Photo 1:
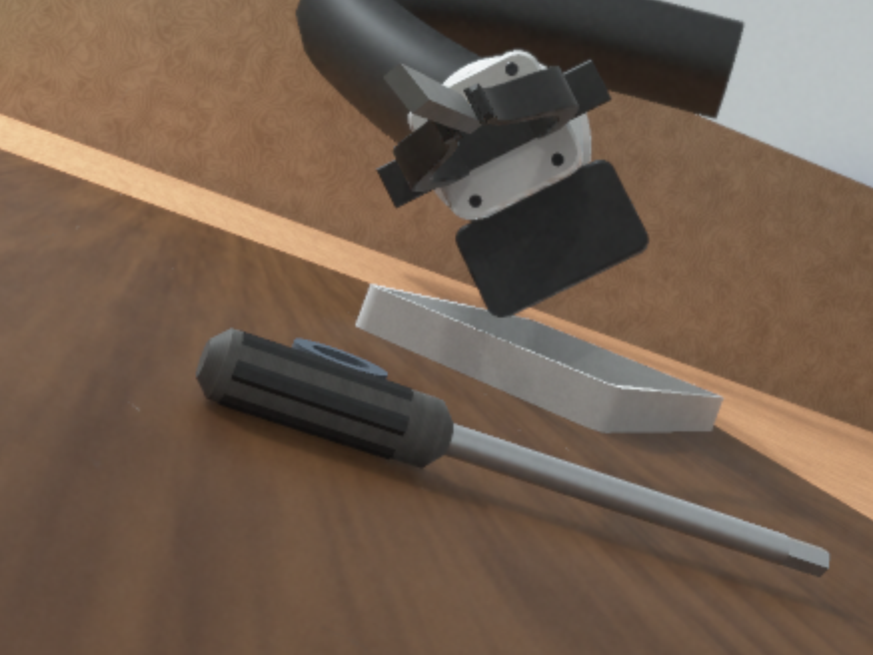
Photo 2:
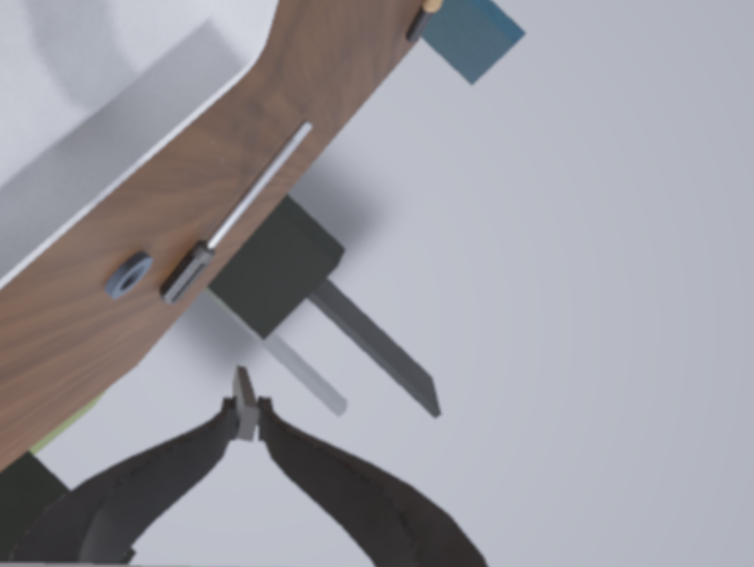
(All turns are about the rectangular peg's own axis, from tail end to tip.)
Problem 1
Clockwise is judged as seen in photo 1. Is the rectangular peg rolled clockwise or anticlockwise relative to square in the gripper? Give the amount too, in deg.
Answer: Anticlockwise, 12.0 deg

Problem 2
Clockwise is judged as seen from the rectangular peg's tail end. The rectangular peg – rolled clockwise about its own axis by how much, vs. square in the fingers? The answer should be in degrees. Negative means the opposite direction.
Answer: 12.0

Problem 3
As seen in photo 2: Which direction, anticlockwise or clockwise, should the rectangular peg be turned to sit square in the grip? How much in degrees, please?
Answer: Anticlockwise, 12.0 deg

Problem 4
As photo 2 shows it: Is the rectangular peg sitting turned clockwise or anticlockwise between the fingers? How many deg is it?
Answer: Clockwise, 12.0 deg
